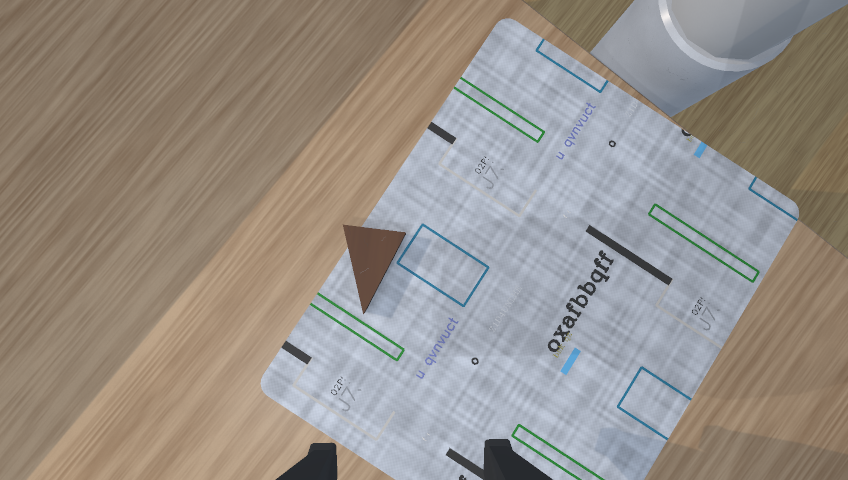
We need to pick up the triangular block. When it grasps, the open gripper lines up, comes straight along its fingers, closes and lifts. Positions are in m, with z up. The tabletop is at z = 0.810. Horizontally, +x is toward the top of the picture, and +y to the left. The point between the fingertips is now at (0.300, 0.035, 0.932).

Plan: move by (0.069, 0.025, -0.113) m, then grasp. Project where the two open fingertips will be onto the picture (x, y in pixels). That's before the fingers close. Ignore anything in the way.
(325, 259) and (409, 259)

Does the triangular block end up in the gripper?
Yes.
